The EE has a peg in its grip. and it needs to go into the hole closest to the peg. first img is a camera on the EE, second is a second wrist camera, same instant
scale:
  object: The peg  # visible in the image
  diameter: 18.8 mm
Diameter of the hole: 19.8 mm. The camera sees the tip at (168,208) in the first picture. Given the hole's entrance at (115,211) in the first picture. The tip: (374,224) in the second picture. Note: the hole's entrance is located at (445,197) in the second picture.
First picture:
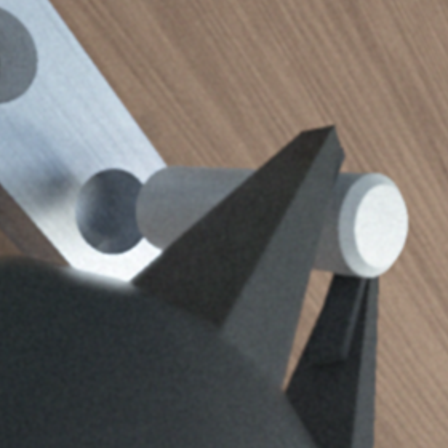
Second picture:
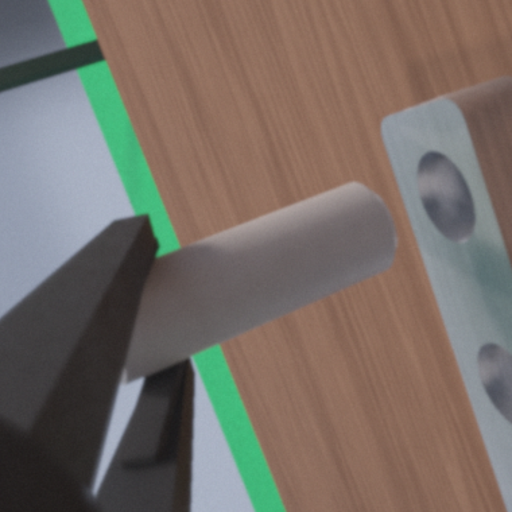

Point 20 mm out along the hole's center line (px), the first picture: (175,211)
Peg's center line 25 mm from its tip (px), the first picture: (248,214)
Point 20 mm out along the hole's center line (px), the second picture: (361,232)
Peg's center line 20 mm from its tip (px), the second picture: (288,259)
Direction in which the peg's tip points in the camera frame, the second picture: [0.85, -0.36, 0.39]
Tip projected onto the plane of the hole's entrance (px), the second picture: (441,196)
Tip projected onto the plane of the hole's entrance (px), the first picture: (119,208)

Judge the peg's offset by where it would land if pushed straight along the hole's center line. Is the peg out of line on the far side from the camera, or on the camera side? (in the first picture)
On the far side from the camera, 1.2 mm.

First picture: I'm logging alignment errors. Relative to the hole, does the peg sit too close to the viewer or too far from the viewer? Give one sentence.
It sits too far from the viewer.

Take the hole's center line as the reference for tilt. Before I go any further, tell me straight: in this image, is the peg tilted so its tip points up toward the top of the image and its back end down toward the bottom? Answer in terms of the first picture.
Yes

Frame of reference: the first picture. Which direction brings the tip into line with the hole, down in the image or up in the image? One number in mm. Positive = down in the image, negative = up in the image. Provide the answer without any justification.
0.7

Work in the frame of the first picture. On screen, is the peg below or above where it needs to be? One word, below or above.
above

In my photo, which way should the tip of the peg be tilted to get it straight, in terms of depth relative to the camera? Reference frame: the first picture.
Toward the camera

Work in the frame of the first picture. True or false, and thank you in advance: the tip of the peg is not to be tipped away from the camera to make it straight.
True

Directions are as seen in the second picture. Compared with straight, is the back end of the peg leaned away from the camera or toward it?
Toward the camera
